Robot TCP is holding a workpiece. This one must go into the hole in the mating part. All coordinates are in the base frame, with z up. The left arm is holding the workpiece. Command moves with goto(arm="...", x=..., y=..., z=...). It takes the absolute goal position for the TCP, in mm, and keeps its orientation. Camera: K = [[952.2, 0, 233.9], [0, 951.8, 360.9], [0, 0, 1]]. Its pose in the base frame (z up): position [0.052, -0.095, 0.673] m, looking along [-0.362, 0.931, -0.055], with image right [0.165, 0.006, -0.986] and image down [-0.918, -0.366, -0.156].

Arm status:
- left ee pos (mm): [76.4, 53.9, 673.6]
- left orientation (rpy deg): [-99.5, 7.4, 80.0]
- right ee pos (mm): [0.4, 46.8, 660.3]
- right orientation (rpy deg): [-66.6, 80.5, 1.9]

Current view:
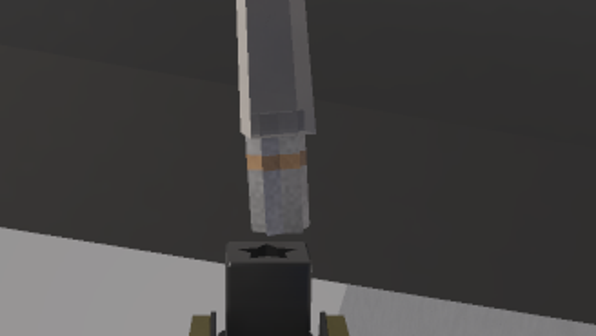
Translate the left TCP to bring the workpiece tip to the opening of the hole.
goto(arm="left", x=72.5, y=55.1, z=675.1)
